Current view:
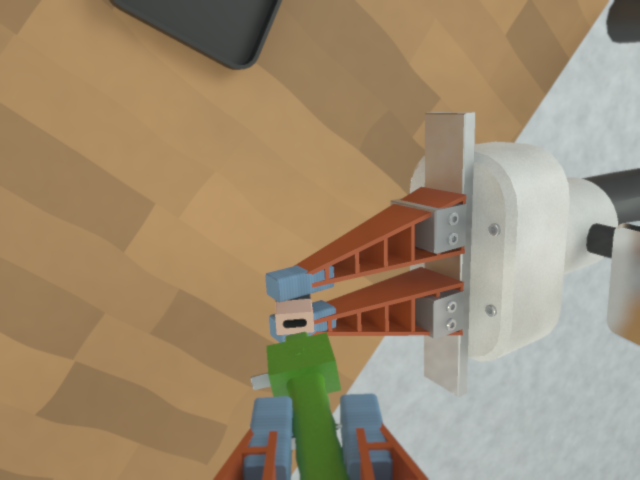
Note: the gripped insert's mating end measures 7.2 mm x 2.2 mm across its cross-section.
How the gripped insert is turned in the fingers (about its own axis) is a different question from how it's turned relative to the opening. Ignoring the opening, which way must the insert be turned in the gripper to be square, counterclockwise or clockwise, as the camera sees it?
It must be turned clockwise in the gripper.
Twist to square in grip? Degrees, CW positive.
+8.7°
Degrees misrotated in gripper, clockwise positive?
-8.7°
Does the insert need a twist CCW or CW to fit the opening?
It needs a 7.2° twist CW.
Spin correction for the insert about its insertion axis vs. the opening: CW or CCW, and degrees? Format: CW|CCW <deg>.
CW 7.2
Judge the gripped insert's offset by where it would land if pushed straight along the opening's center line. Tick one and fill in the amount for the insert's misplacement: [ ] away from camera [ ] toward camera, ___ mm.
Toward camera, 2.1 mm
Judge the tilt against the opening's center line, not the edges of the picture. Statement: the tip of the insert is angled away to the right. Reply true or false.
false
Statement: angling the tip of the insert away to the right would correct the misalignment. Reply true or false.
true
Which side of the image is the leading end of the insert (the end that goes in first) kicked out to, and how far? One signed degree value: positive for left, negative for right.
3.1°
